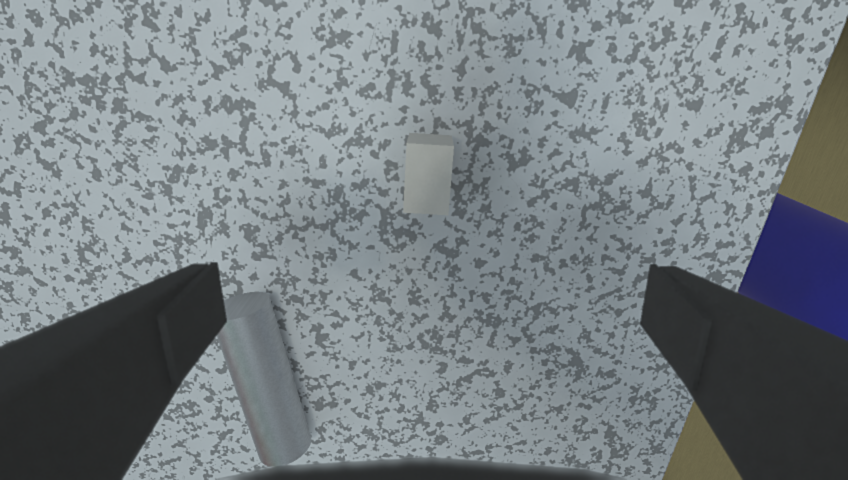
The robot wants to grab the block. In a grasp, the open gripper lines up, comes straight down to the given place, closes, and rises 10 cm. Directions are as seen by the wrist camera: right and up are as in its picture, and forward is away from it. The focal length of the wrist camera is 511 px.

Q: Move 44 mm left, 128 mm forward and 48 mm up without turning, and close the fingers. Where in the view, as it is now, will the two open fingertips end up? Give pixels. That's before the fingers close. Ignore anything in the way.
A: (235, 166) and (437, 166)

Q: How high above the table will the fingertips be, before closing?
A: 11 mm

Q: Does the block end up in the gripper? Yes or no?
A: No

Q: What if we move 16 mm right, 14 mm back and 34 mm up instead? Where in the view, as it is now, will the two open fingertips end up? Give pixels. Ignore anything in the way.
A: (273, 136) and (752, 137)

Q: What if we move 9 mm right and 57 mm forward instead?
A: (313, 275) and (597, 276)
